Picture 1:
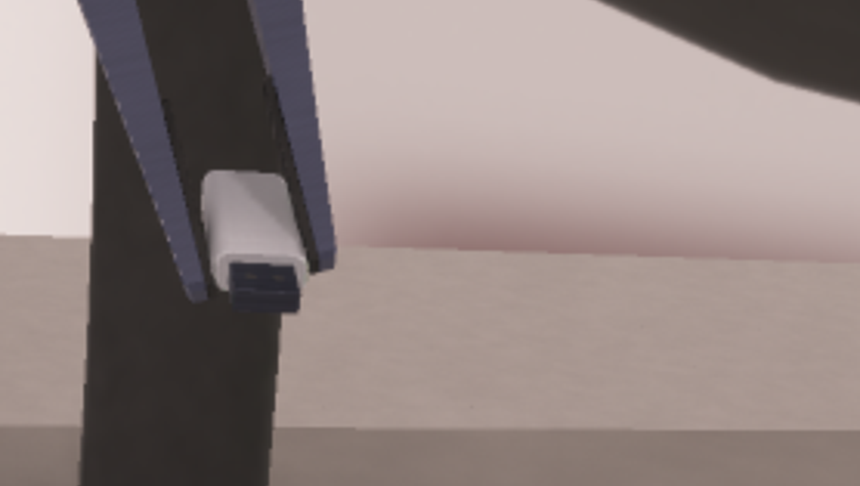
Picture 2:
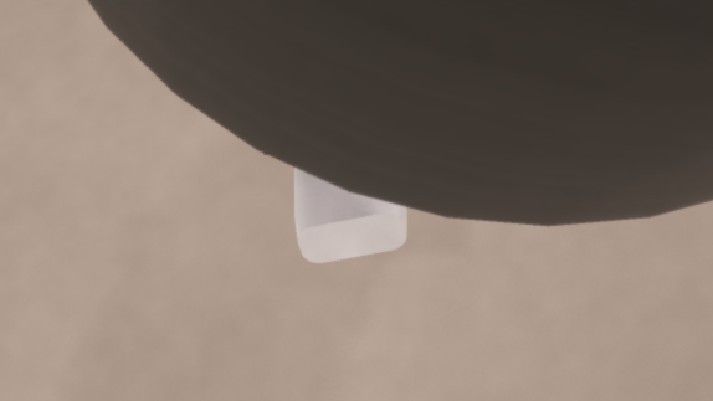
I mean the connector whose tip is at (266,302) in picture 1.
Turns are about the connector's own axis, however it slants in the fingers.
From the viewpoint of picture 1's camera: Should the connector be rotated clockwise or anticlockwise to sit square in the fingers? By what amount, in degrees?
17.3° anticlockwise
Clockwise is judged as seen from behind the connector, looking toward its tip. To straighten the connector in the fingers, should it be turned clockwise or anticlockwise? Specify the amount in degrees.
17.3° clockwise
